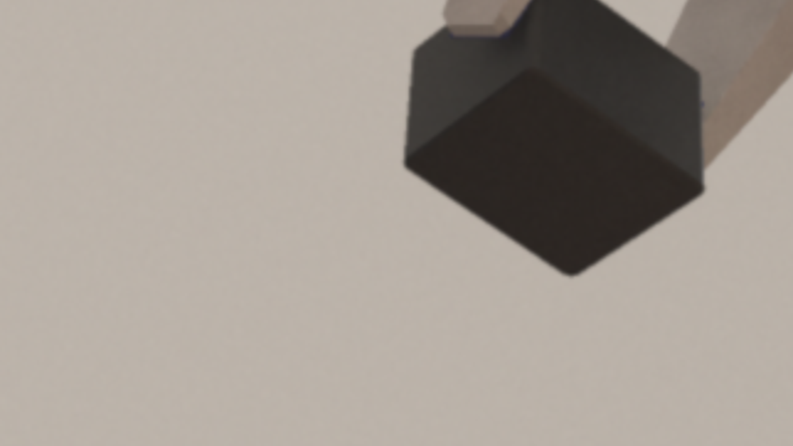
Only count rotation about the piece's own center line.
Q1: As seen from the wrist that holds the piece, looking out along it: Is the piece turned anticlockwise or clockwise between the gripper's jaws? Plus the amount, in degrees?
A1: Clockwise, 18°
